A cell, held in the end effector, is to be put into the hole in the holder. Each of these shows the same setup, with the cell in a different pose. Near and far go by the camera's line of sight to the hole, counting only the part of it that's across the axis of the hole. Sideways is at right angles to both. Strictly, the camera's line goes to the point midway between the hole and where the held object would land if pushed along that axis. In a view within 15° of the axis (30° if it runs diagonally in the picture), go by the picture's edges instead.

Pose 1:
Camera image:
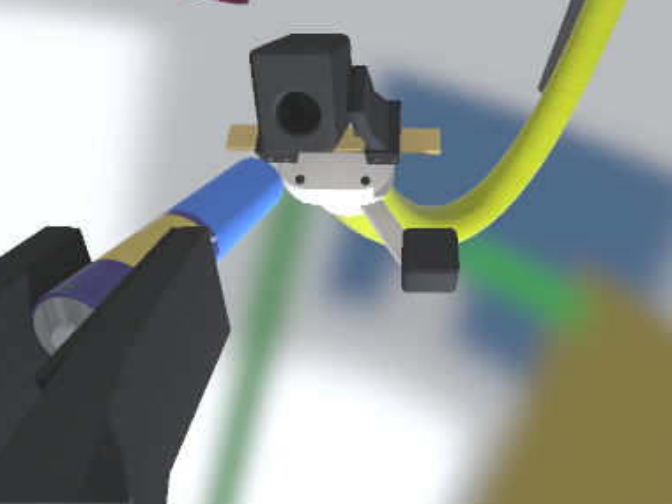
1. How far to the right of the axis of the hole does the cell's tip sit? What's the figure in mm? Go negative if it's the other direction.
4.6
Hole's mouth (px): [296, 113]
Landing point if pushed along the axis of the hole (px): [310, 121]

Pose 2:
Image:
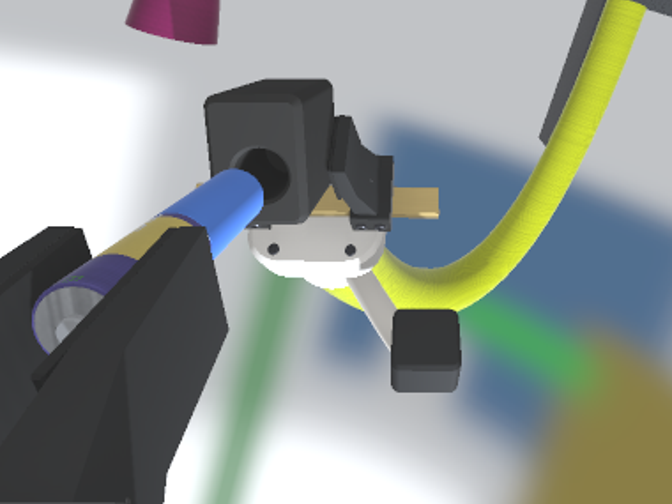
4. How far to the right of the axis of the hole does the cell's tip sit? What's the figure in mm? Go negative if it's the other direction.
0.0
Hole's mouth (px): [259, 175]
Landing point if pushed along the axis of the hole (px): [259, 175]

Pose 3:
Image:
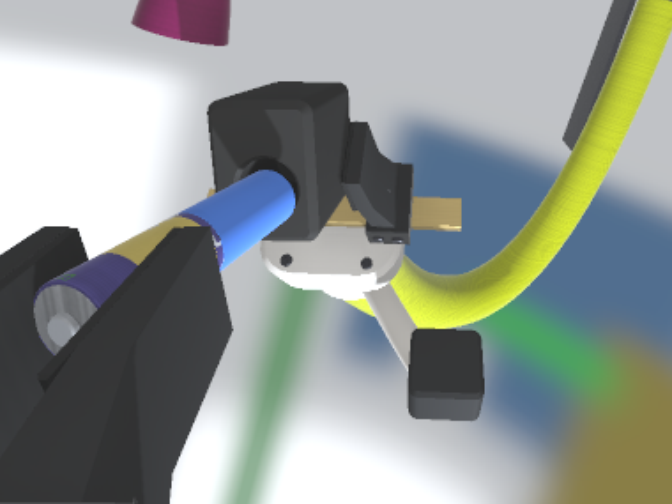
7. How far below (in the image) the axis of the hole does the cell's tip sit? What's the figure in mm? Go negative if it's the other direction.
2.2
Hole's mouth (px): [266, 188]
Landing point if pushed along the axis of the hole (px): [278, 189]

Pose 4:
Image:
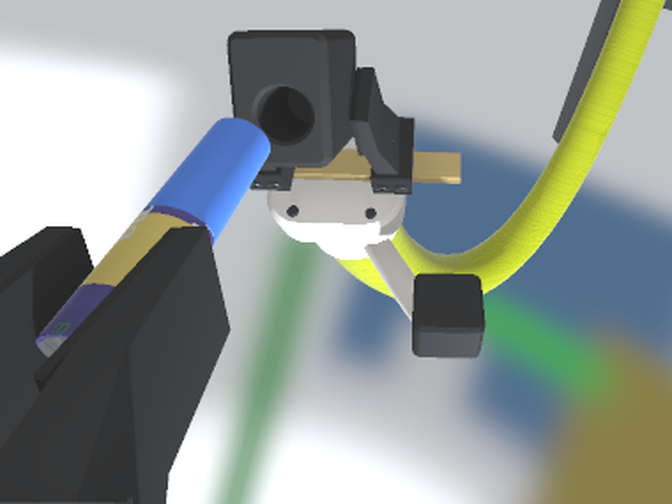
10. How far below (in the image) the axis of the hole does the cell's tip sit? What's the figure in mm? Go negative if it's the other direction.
0.6
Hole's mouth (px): [283, 115]
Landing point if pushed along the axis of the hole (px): [273, 122]

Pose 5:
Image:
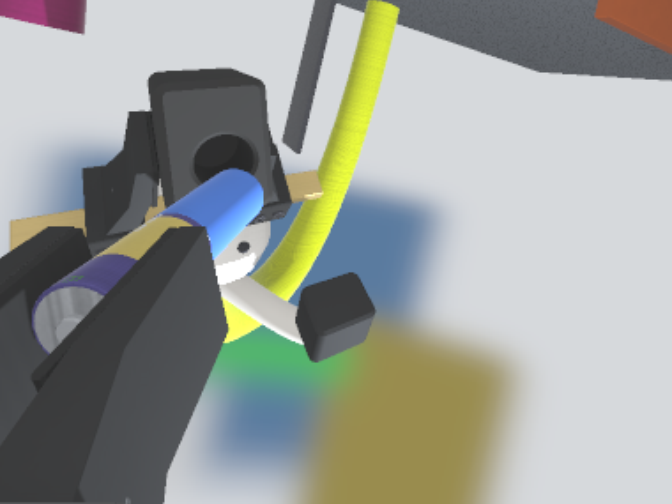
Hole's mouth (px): [225, 162]
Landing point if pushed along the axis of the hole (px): [225, 178]

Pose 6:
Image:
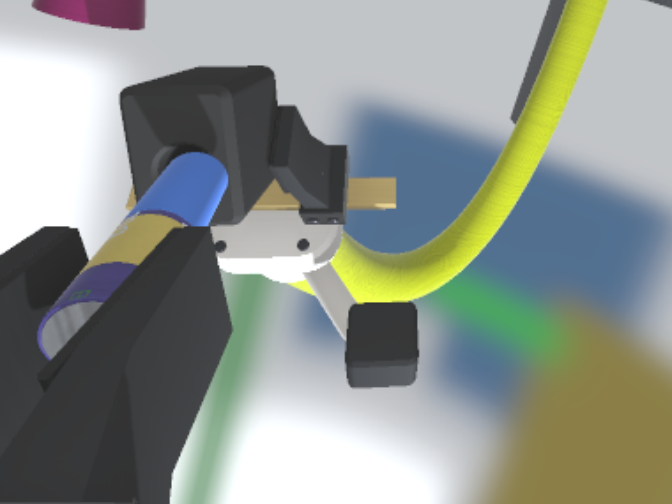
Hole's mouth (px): [186, 174]
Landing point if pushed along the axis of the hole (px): [207, 169]

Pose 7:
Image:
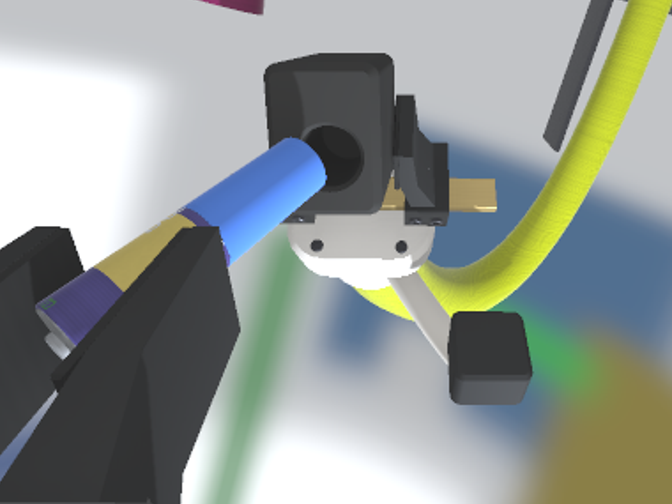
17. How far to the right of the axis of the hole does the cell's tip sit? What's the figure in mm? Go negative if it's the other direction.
-4.4
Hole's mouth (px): [328, 157]
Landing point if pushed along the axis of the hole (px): [310, 155]

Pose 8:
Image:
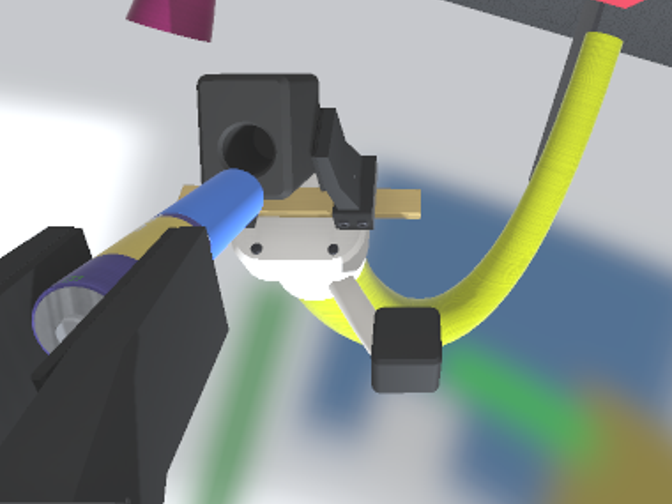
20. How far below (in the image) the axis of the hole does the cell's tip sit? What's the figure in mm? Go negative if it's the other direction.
9.6
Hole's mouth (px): [246, 150]
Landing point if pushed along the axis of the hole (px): [268, 174]
